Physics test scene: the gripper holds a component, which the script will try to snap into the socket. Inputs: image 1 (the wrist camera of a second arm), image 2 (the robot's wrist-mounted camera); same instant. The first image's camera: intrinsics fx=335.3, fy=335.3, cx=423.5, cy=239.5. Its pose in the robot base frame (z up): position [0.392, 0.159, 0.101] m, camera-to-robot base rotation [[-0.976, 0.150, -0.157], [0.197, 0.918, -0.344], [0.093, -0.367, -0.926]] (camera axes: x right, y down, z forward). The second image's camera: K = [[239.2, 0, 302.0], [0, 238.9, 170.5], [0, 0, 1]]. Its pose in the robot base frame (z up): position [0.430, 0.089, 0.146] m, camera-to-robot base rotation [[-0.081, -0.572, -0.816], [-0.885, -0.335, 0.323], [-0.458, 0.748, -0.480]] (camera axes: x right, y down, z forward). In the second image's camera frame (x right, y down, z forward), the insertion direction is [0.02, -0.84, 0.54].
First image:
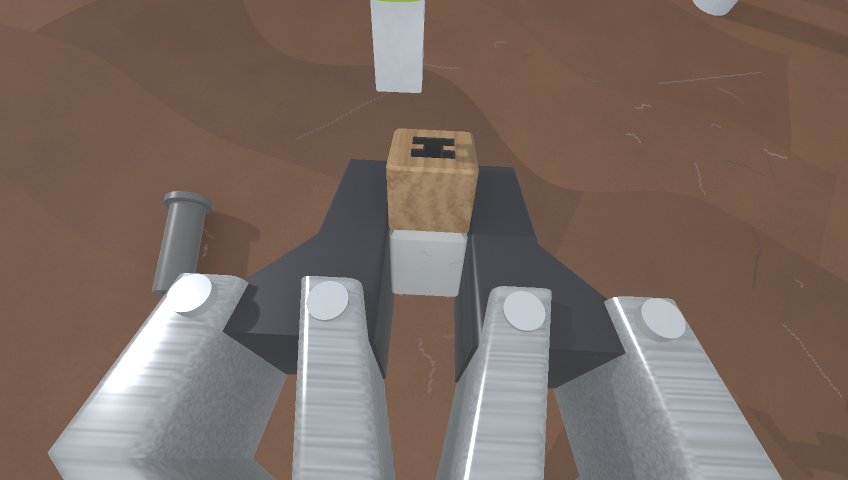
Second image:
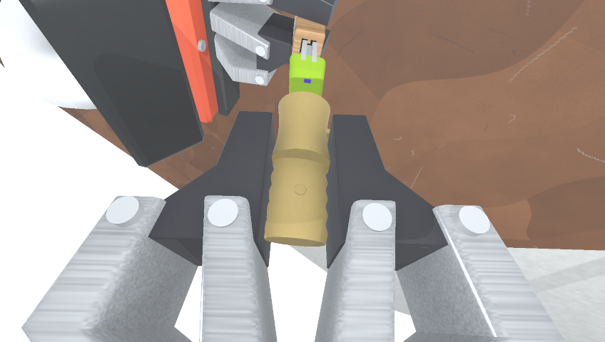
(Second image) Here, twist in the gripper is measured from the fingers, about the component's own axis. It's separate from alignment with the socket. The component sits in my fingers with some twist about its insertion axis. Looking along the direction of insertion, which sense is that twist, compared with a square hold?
Clockwise
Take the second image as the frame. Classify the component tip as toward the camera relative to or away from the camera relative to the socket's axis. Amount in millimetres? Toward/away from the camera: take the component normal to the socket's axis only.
toward, 4 mm
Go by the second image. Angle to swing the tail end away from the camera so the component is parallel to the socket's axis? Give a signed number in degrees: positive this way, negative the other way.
+1
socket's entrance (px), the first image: [433, 147]
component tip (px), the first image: [400, 84]
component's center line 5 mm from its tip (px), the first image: [399, 34]
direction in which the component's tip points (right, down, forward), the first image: [-0.03, 0.71, 0.70]
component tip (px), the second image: [308, 47]
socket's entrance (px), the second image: [307, 46]
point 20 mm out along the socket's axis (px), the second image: [307, 79]
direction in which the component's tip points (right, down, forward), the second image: [0.05, -0.84, 0.55]
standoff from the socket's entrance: 8 mm
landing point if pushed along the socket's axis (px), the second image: [308, 35]
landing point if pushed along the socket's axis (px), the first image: [401, 147]
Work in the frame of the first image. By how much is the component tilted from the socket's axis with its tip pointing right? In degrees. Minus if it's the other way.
0
